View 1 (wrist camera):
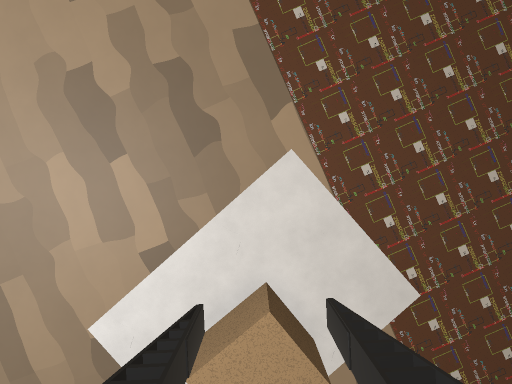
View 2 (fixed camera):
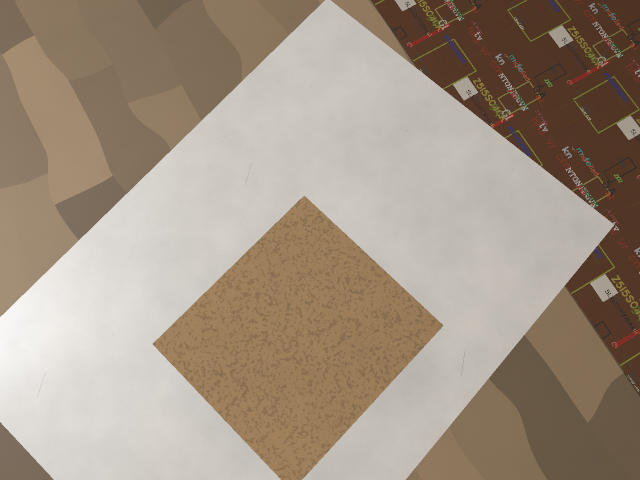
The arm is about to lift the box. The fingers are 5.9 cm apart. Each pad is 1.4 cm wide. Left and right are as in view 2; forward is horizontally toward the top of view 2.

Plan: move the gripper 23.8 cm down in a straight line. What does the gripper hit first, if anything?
Nothing
